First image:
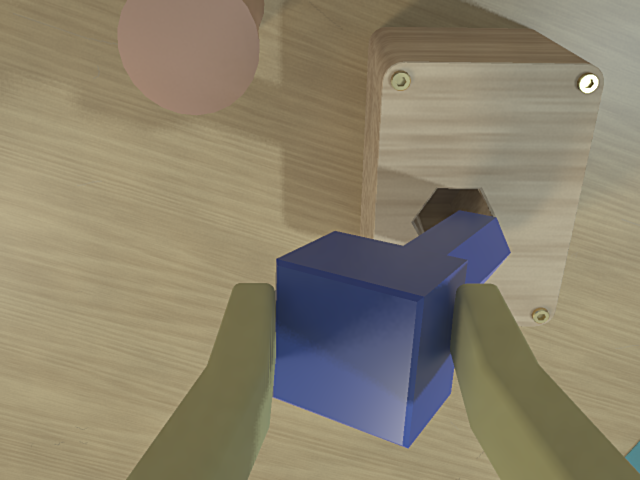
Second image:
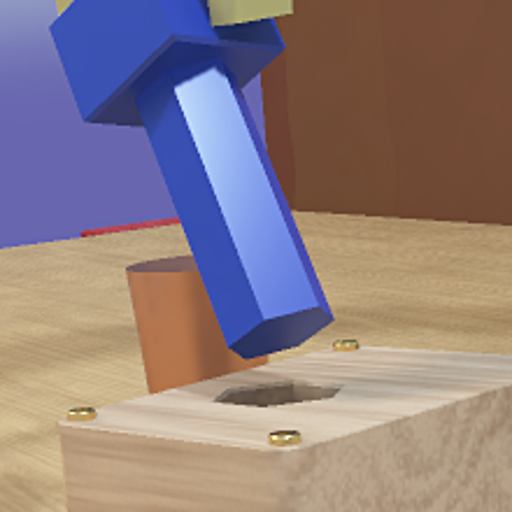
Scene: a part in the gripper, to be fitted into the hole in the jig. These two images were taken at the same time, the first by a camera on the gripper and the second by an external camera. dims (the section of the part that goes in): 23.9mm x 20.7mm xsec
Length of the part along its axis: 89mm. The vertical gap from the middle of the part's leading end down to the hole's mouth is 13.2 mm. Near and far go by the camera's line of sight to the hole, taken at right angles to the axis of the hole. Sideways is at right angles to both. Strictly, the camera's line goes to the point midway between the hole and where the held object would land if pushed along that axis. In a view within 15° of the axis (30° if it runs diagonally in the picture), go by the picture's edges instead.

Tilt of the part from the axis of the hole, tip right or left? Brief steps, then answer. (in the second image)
Tip at (281, 333)
50 mm back along its center line: (202, 131)
If it were straight, that would be at (261, 93)
The difference has a component of 63.7 px left
At about 4.78 px/mm, that's 63.7 / 4.78 = 13.3 mm
Its tail end leans asin(13.3 / 50) = 15° that way, so its tip points right
Final answer: Right
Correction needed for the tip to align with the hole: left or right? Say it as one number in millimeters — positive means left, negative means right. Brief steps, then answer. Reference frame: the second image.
Tip at (281, 333), hole at (278, 393)
Gap along the axis ≈ 13.2 mm
Pushed straight in, it lands at (286, 395)
Its miss has a component of 7.9 px right
Scale that way ≈ 4.82 px/mm
Offset = 7.9 / 4.82 = 1.6 mm
Final answer: 1.6
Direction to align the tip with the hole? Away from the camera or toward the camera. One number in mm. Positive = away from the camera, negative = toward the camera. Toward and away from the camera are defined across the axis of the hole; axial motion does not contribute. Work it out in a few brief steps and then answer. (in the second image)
The second image: tip at (281, 333), hole at (278, 393)
The first image: tip at (473, 244), hole at (455, 222)
Let g be the gap along the axis, d the offset away from the second image's camera, and s the offset to the right in the second image
s ≈ 1.6 mm
In the second image it looks 12.3 mm out along the axis: 0.98 g + 0.18 d = 12.3
In the first image it looks 8.9 mm out along the axis: 0.47 g - 0.84 d - 0.25 s = 8.9
Solving: g = 13.2 mm, d = -3.7 mm
Final answer: 3.7
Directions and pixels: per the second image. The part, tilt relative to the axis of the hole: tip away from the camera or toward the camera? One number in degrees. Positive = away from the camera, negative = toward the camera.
-29
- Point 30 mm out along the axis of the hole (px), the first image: (473, 266)
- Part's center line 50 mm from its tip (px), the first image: (412, 294)
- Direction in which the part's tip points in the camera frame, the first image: [0.51, -0.25, 0.83]
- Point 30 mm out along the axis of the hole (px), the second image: (266, 252)
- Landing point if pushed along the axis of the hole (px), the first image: (465, 226)
